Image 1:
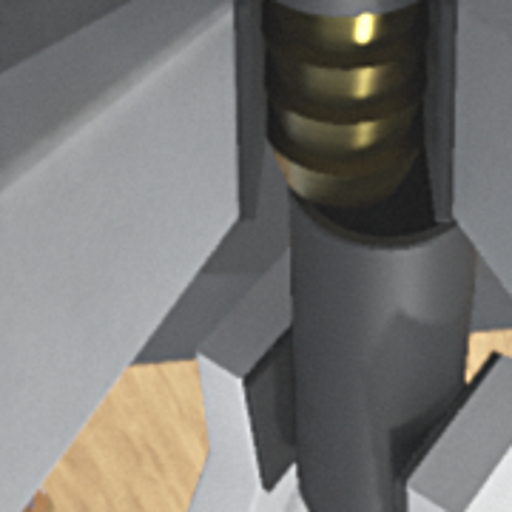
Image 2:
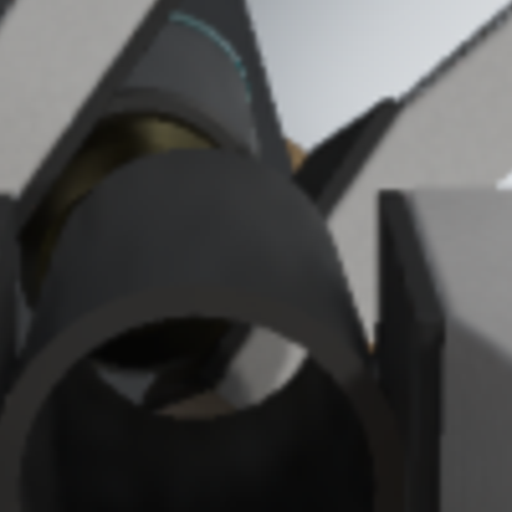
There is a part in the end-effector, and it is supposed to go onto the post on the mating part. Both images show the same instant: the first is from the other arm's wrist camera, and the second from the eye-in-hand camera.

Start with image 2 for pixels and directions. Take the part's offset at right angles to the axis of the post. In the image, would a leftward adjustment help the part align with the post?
Yes
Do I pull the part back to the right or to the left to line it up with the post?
left
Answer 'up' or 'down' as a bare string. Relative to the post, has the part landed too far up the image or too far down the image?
down
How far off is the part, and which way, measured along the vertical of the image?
1.3 mm toward the bottom
